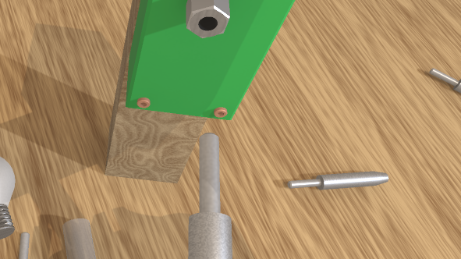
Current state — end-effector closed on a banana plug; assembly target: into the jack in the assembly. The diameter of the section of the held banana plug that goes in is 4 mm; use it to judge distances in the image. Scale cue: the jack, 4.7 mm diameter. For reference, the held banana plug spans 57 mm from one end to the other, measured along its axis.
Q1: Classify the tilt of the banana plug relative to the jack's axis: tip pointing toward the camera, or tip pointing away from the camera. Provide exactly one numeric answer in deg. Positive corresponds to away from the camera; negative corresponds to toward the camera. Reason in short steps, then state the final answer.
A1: If it were straight, the banana plug would be seen about 56° from end-on
It's seen about 62° from end-on
Its tail end leans 62 - 56 = 6° away from the camera, so its tip points toward the camera
=> -6

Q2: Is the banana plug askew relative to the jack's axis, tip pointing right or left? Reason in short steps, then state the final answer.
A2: Tip at (209, 135)
20 mm back along its center line: (209, 229)
If it were straight, that would be at (212, 225)
The difference has a component of 3.3 px left
At about 5.44 px/mm, that's 3.3 / 5.44 = 0.6 mm
Its tail end leans asin(0.6 / 20) = 2° that way, so its tip points right
=> Right

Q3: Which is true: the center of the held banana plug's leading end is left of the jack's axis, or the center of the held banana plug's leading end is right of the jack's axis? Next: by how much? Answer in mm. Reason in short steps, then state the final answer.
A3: Tip at (209, 135), jack at (207, 23)
Gap along the axis ≈ 34.1 mm
Pushed straight in, it lands at (204, 21)
Its miss has a component of 3.7 px left
Scale that way ≈ 4.12 px/mm
Offset = 3.7 / 4.12 = 0.9 mm
=> 0.9 mm left
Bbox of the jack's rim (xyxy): [198, 16, 217, 30]
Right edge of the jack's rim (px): (217, 22)
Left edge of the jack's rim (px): (198, 24)
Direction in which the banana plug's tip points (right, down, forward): [0.08, -0.88, 0.47]
